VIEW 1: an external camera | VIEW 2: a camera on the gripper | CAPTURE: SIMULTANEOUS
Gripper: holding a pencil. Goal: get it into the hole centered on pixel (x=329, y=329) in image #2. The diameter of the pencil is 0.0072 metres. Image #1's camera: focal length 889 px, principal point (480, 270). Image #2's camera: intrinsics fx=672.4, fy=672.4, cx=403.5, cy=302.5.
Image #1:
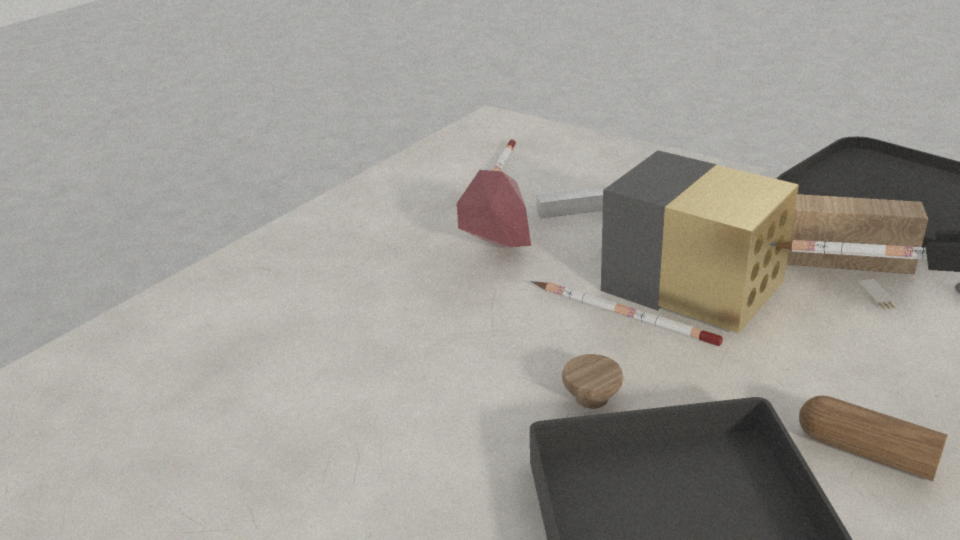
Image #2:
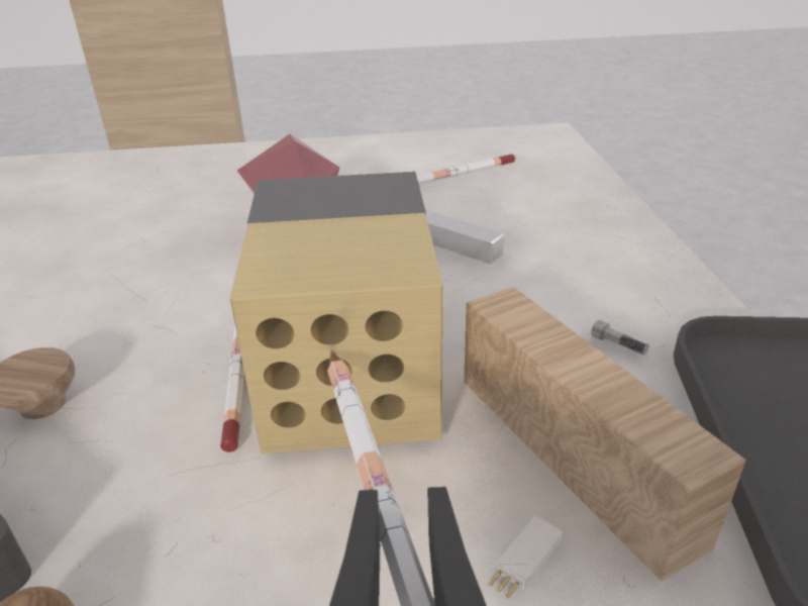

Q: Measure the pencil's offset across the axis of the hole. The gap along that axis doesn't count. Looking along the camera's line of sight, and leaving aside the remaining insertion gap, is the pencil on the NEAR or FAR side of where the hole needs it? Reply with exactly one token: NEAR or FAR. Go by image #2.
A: FAR
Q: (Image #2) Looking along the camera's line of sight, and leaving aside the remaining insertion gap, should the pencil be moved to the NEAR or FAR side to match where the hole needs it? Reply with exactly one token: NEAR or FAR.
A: NEAR
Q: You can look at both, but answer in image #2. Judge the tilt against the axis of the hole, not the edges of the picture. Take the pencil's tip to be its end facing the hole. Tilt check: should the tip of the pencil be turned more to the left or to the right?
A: right
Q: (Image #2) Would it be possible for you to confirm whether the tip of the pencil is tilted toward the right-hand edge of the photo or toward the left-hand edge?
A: It is tilted toward the left-hand edge.
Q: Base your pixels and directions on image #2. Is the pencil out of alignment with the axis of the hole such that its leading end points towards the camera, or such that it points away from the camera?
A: away
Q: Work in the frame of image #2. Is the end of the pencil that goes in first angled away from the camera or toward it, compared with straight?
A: away
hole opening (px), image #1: (771, 231)
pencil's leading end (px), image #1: (769, 244)
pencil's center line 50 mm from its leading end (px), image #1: (853, 249)
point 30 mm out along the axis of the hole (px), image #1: (818, 244)
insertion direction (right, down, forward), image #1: [-0.79, -0.29, 0.54]
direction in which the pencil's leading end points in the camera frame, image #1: [-0.87, -0.07, 0.49]
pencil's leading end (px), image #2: (331, 350)
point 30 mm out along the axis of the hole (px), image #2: (328, 383)
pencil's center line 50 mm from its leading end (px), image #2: (356, 424)
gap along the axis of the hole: 0.2 mm
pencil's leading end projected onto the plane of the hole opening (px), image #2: (331, 349)
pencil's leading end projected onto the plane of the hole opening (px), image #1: (769, 244)
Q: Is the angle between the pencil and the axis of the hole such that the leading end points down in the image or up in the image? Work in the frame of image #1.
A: down
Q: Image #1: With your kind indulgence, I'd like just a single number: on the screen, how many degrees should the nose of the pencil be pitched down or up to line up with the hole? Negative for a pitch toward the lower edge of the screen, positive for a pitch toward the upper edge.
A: +13°
